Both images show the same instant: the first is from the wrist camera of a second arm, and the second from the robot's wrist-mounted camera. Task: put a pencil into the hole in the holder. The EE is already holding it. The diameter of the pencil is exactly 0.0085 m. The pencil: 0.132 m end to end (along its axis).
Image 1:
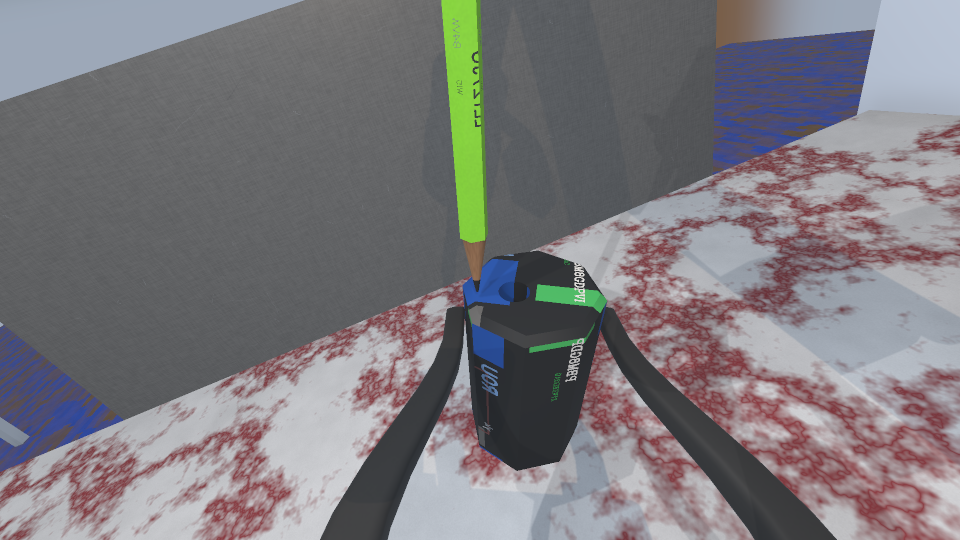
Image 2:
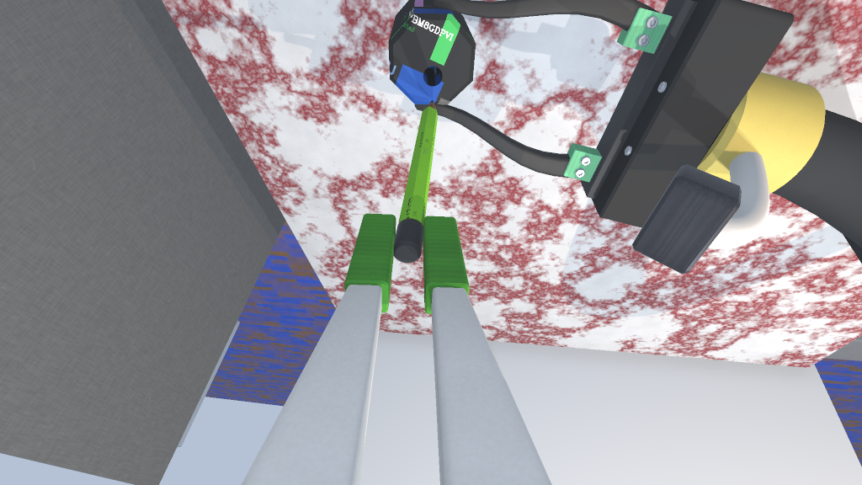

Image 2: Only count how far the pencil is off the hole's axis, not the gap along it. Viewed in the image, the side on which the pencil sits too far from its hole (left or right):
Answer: Left
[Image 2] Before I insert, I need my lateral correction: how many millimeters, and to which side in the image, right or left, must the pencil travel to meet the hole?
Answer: 1 mm, right
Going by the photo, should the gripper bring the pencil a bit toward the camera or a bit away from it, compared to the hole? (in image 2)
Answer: A bit toward the camera, 12 mm.
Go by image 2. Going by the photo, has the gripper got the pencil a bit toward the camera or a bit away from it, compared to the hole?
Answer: A bit away from the camera, 12 mm.
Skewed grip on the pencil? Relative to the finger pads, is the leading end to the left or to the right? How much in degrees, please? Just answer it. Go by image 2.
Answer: right, 5°
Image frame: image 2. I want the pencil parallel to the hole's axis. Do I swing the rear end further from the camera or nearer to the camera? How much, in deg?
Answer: further, 1°
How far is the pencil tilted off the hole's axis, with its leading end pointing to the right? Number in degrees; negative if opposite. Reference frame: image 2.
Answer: 5
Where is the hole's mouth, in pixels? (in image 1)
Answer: (514, 291)
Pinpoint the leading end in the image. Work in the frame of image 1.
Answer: (477, 291)
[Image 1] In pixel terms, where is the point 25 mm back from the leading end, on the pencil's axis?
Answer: (473, 220)
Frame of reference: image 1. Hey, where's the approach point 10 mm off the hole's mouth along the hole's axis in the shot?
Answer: (515, 267)
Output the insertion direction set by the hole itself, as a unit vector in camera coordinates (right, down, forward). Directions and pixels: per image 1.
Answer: [0.03, 0.79, 0.62]
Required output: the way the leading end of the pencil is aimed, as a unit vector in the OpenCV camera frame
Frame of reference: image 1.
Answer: [0.04, 0.83, 0.55]
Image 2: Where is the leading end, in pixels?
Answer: (432, 101)
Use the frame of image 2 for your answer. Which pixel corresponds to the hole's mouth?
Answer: (432, 76)
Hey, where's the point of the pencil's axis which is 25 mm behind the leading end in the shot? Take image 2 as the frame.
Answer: (429, 118)
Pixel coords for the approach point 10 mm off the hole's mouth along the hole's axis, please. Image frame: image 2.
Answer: (433, 82)
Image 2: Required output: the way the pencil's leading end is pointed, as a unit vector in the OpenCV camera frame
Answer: [0.06, -0.61, 0.79]
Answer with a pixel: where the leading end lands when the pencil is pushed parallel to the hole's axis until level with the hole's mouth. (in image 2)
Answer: (432, 99)
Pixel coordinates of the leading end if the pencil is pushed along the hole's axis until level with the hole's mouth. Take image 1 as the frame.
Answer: (477, 297)
